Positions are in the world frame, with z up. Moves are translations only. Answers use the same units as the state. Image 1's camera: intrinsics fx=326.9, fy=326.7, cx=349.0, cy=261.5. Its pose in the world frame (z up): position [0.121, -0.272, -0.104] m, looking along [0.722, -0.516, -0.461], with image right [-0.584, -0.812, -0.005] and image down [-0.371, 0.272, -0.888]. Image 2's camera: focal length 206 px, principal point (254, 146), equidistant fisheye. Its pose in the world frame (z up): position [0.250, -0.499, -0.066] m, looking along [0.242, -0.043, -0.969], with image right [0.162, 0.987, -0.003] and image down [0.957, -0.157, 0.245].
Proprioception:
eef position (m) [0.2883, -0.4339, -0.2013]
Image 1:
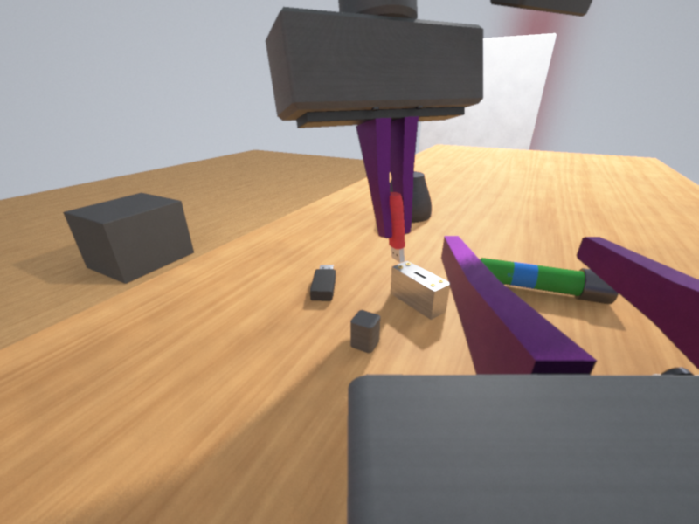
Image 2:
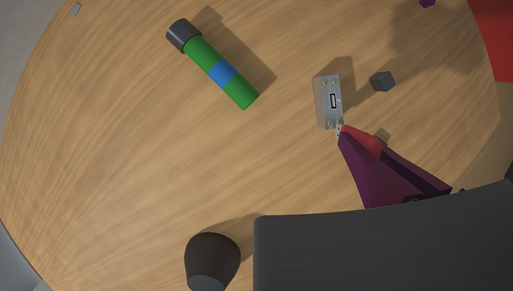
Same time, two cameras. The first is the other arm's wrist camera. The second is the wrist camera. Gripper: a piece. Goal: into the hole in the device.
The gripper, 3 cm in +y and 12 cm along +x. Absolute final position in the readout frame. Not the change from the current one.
[0.4083, -0.4039, -0.2013]
